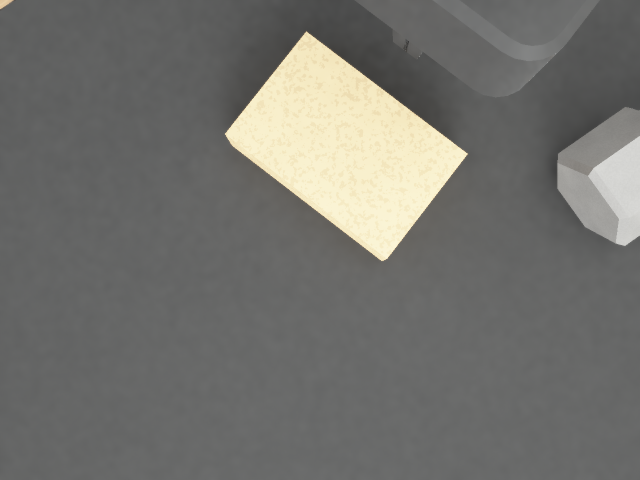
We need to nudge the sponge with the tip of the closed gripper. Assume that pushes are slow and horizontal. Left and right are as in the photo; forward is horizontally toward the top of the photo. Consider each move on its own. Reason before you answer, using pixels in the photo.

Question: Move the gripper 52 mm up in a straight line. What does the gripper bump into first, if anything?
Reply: Path of the gripper's tip: (409, 46) to (424, 4)
Height above the table: 13 mm to 65 mm
Nothing is in the way.
Answer: Nothing

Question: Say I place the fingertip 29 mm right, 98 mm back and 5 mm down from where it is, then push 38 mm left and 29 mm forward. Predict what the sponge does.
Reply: Center of mass: (345, 149)
Path: (466, 240) to (390, 182)
Looking along the push, its line passes 1 mm right of the center of mass.
That leaves almost no lever to turn it.
Answer: It slides along with almost no turn.

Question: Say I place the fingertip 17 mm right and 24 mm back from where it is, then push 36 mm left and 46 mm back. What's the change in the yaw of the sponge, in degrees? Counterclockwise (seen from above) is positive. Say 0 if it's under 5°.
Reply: Center of mass: (345, 149)
Path: (443, 92) to (373, 183)
Looking along the push, its line passes 21 mm left of the center of mass.
Pushing on the left turns it clockwise.
Answer: -27

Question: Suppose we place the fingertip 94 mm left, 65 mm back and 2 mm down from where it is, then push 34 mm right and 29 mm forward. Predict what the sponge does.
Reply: Center of mass: (345, 149)
Path: (221, 174) to (289, 117)
Looking along the push, its line passes 31 mm left of the center of mass.
Pushing on the left turns it clockwise.
Answer: It slides, and turns clockwise by about 25° (seen from above).

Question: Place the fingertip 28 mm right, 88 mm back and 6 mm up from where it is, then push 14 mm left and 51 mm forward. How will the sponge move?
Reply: Center of mass: (345, 149)
Path: (469, 218) to (438, 114)
Looking along the push, its line passes 48 mm right of the center of mass.
Pushing on the right turns it counterclockwise.
Answer: It slides, and turns counterclockwise by about 25° (seen from above).
